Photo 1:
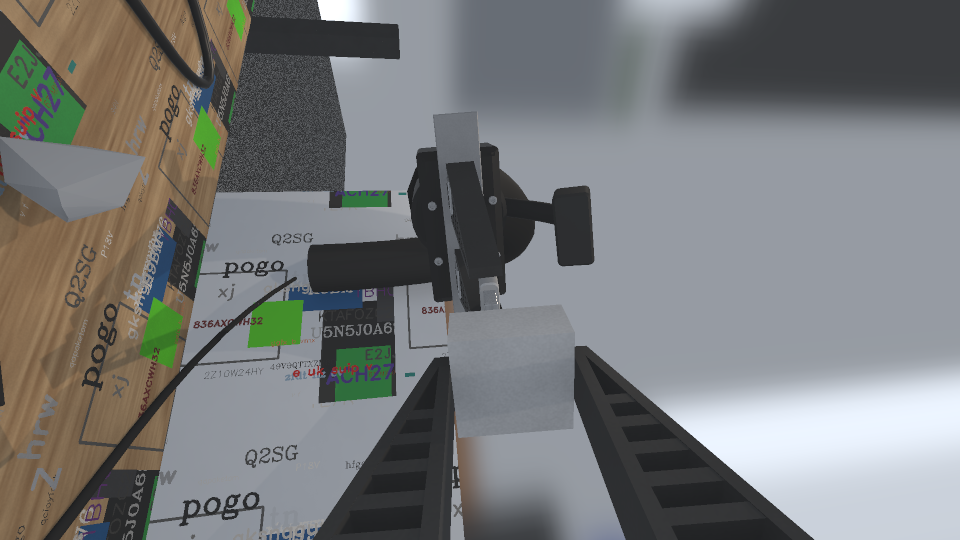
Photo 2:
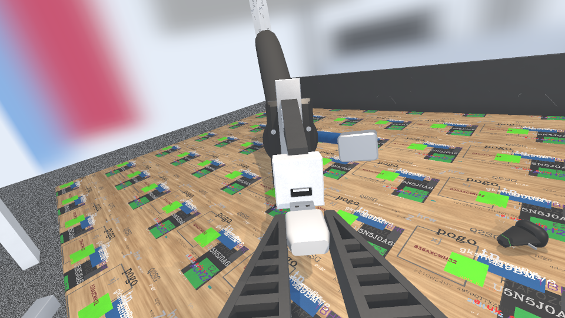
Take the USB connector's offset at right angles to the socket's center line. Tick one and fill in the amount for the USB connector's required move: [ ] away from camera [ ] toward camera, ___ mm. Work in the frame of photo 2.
Away from camera, 2.0 mm
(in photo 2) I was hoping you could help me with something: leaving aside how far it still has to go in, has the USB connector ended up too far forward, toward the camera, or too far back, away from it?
forward
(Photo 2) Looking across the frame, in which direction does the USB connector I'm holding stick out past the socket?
To the left.
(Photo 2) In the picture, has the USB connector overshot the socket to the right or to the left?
It has overshot to the left.
